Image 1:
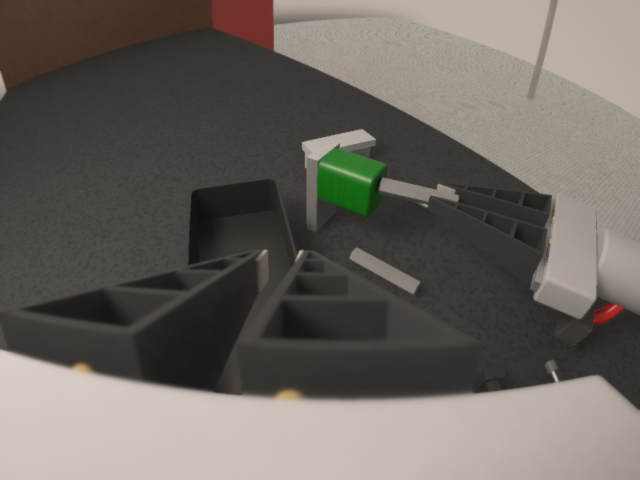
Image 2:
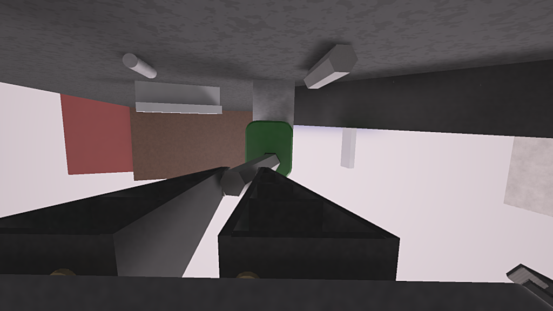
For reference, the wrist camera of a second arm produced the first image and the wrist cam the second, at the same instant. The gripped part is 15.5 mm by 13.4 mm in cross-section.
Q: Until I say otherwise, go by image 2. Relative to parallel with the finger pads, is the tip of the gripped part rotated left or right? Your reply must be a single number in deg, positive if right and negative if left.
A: 14.4
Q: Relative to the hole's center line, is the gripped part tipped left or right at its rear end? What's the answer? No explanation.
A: left
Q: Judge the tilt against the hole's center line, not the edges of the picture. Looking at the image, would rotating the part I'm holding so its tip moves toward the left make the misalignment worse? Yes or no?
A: No
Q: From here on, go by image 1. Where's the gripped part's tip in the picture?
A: [380, 185]
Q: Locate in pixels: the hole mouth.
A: [378, 184]
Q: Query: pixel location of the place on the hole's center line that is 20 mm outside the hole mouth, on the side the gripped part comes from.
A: [398, 191]
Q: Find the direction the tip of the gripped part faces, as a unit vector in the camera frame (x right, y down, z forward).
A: [-0.95, -0.23, 0.20]
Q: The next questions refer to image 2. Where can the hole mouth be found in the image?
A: [270, 161]
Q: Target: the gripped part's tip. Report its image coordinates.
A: [270, 162]
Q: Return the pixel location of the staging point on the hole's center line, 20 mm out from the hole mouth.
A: [268, 166]
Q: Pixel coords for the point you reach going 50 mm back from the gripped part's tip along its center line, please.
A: [247, 175]
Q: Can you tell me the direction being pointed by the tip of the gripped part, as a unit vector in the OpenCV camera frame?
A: [0.27, -0.14, 0.95]
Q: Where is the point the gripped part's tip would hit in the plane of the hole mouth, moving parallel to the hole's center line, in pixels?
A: [271, 161]
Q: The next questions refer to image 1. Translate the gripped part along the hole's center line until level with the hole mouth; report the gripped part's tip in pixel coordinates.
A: [378, 184]
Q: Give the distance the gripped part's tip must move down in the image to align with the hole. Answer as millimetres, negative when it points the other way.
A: 0
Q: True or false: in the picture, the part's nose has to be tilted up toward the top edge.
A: True
